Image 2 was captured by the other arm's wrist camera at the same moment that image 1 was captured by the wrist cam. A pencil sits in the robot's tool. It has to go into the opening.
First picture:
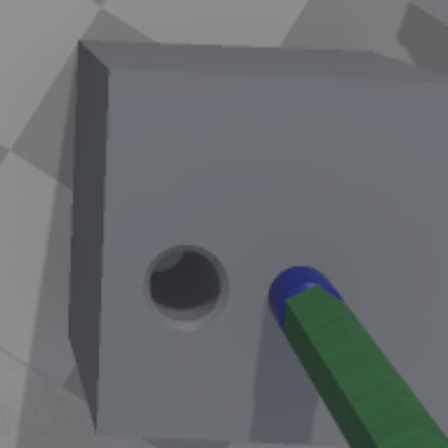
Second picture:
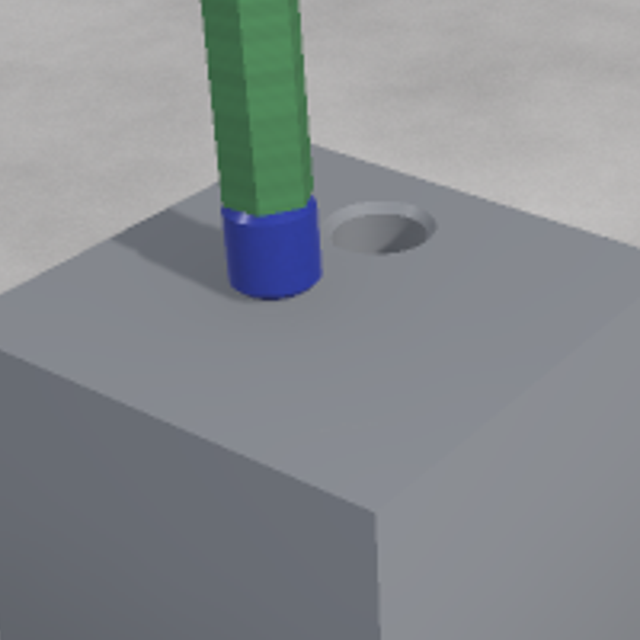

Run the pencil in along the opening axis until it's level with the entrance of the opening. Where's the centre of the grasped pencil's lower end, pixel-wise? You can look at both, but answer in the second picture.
(276, 286)
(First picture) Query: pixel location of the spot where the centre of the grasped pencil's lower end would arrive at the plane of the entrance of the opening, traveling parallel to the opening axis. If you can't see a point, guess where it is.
(299, 295)
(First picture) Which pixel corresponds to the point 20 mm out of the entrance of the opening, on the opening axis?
(209, 324)
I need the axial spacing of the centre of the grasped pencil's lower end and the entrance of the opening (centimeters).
0.04
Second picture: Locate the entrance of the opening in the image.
(379, 226)
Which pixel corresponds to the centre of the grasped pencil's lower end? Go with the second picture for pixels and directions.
(276, 283)
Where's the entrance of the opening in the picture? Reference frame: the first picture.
(186, 288)
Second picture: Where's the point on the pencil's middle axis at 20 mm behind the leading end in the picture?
(260, 114)
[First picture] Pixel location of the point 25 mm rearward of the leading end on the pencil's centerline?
(337, 353)
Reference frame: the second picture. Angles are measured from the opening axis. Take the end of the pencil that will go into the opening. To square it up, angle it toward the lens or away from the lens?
Away from the lens
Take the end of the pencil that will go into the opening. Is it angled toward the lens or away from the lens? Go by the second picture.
Toward the lens
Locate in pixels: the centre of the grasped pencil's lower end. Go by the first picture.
(299, 296)
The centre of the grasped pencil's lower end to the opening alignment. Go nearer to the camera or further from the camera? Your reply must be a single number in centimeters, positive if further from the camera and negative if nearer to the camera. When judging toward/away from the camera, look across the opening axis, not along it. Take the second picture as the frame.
1.32
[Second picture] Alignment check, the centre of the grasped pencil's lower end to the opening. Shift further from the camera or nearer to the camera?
Further
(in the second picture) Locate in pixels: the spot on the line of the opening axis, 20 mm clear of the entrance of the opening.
(374, 70)
